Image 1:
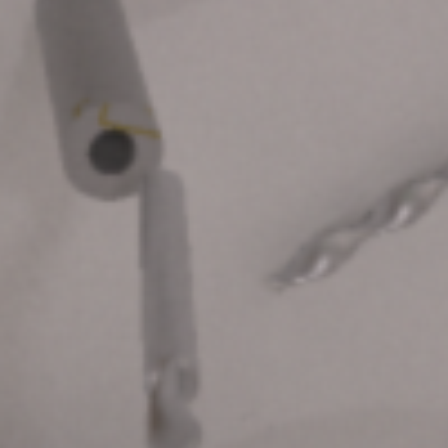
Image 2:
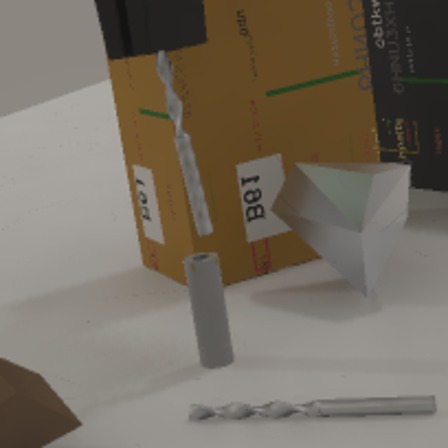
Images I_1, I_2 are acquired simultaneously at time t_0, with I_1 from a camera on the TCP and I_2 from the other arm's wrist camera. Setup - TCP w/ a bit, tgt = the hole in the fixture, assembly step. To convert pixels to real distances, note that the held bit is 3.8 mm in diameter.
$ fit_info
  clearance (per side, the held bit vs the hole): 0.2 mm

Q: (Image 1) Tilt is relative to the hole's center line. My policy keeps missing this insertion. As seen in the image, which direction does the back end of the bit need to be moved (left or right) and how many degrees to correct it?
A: Right, 6.8 degrees
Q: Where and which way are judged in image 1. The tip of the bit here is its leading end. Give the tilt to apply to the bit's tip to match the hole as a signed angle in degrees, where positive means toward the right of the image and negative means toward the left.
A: -6.8°
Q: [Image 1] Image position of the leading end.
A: (161, 188)
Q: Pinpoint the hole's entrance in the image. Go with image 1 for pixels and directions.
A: (112, 152)
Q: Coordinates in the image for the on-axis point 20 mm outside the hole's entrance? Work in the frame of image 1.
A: (147, 293)
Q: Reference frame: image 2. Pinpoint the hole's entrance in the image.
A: (200, 257)
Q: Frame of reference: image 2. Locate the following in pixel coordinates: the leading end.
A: (205, 233)
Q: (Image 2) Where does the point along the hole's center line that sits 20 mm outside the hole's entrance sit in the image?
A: (187, 178)
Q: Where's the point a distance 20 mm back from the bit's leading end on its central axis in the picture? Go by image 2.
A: (185, 153)
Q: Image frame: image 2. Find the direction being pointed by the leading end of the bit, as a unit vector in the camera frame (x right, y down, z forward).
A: [0.25, 0.95, 0.20]
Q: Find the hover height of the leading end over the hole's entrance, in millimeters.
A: 6.3
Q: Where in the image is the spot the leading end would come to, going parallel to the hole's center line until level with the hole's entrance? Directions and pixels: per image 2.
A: (209, 258)
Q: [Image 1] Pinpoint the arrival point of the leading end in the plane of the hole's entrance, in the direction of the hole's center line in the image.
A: (149, 148)
